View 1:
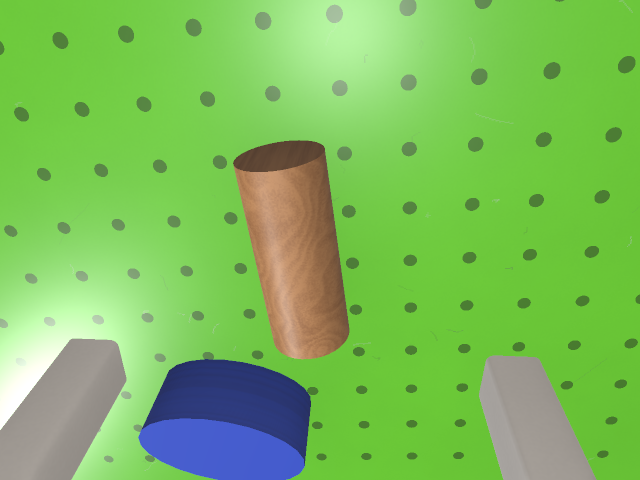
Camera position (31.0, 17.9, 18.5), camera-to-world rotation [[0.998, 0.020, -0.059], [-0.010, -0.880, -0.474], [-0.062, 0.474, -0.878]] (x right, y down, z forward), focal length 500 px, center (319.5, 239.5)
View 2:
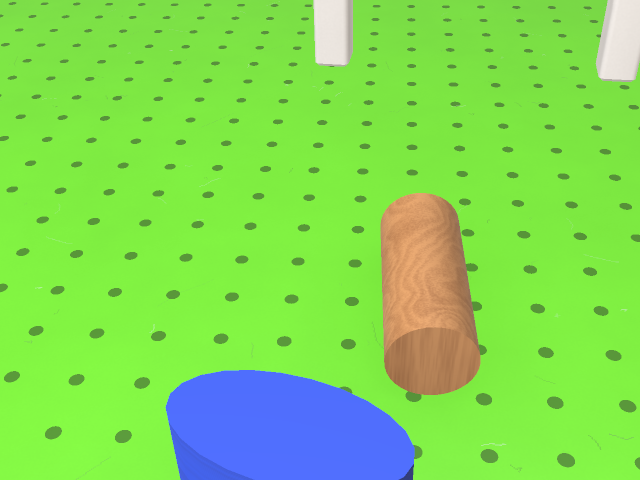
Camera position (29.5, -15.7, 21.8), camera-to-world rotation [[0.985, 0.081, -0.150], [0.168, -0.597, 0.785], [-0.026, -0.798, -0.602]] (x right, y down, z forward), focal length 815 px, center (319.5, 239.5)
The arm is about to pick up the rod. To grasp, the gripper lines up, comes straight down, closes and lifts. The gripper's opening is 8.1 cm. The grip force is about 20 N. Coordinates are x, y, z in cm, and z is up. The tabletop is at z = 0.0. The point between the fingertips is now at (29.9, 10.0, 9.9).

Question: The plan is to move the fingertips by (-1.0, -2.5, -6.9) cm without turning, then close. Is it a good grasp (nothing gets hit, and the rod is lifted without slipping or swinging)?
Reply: No.

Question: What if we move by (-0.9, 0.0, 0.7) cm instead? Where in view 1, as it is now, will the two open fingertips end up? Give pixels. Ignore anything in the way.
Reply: (74, 378) and (447, 395)

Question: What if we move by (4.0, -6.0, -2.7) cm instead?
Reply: (312, 444) and (563, 457)

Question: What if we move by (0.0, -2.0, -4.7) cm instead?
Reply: (193, 308) and (440, 317)
